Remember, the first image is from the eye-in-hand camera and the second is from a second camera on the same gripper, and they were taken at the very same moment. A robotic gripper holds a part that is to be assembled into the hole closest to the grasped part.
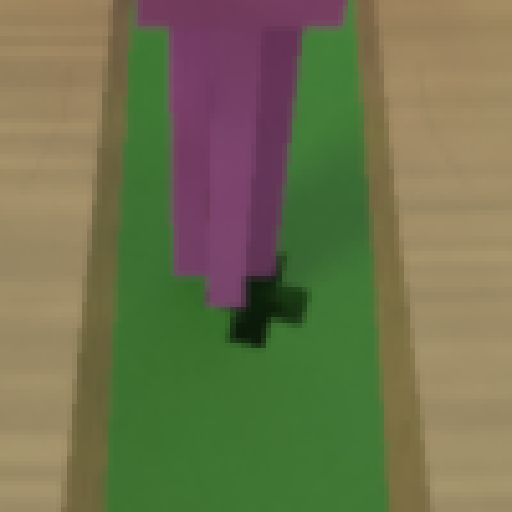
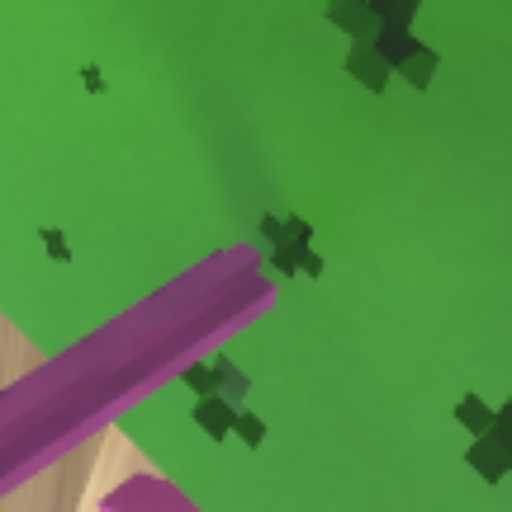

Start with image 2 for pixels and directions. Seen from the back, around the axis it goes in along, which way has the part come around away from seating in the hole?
Counterclockwise

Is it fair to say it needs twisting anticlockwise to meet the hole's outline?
No

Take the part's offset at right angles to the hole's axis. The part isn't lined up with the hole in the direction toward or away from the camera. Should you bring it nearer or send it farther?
Nearer

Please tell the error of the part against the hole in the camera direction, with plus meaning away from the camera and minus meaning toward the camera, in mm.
+3.0 mm

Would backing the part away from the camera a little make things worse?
Yes
